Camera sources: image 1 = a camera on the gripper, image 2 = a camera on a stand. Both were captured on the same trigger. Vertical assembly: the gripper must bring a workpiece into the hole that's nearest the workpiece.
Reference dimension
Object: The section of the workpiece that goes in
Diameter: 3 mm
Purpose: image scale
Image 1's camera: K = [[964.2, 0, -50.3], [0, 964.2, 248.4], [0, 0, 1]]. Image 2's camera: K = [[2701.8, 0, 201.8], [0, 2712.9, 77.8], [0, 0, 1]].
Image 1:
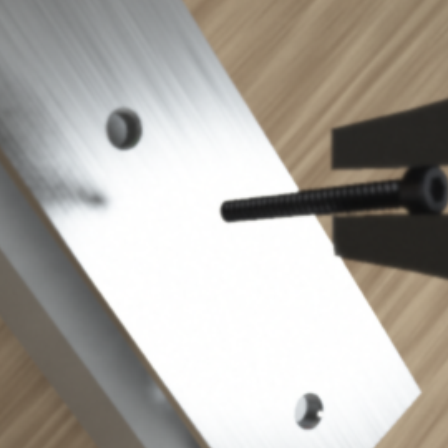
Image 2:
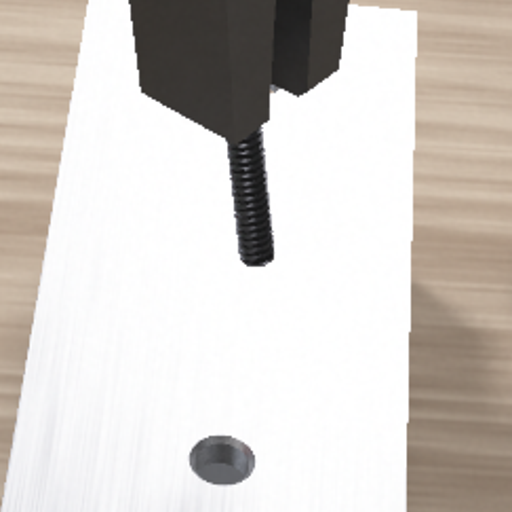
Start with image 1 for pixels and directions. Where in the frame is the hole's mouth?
(124, 129)
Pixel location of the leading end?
(226, 211)
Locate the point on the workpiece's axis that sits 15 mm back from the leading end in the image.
(341, 199)
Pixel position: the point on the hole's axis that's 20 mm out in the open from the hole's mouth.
(233, 112)
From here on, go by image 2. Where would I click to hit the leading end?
(257, 256)
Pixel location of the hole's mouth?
(222, 460)
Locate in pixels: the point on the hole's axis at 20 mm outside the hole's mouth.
(241, 279)
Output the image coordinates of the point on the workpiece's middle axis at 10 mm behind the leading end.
(247, 159)
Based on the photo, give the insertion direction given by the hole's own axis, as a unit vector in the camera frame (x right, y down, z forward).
[-0.07, 0.76, 0.65]
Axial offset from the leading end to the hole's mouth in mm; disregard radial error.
11 mm
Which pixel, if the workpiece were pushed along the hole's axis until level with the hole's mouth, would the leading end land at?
(246, 353)
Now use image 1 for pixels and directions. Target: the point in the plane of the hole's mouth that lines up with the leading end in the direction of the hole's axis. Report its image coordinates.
(168, 212)
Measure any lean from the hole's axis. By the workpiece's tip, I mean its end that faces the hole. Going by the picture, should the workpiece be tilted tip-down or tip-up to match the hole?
tip-up
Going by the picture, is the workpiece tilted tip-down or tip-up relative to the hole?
tip-down
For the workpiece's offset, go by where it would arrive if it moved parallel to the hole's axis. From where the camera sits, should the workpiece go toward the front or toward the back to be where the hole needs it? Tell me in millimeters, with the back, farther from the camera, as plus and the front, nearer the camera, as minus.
-6 mm
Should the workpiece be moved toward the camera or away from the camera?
toward the camera
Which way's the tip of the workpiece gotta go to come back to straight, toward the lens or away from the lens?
Away
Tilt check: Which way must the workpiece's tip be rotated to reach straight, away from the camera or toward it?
The tip must be rotated 9° away from the camera.
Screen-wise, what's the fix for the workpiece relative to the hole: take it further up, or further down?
Take it further up on the screen.
